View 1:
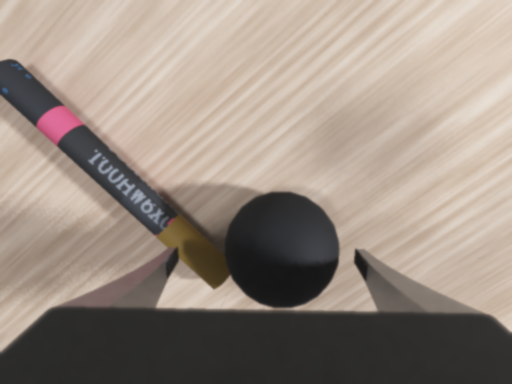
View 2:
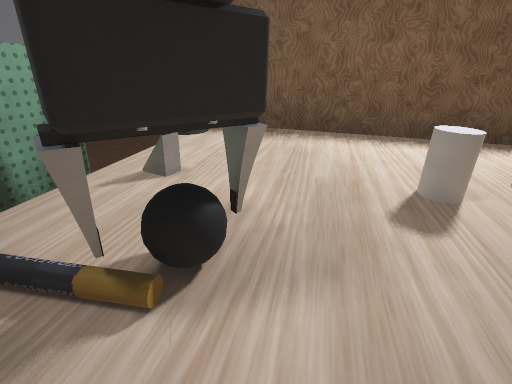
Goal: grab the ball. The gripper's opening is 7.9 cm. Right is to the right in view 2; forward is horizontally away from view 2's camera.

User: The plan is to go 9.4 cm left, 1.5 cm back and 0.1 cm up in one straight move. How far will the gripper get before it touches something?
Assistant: About 0.9 cm
